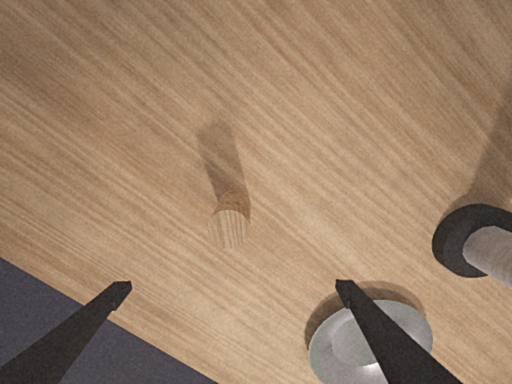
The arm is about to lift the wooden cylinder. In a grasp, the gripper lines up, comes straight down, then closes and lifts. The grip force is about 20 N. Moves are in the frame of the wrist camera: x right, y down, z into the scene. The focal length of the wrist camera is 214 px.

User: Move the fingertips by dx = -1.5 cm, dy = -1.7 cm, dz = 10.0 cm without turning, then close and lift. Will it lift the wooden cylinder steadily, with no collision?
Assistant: Yes.

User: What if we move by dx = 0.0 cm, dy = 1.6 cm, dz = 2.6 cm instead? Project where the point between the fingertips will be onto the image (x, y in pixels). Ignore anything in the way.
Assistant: (238, 291)

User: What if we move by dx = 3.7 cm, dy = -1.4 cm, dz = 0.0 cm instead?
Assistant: (306, 256)

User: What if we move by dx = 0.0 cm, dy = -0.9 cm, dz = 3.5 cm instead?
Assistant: (239, 247)

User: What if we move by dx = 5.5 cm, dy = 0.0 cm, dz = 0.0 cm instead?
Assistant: (342, 283)
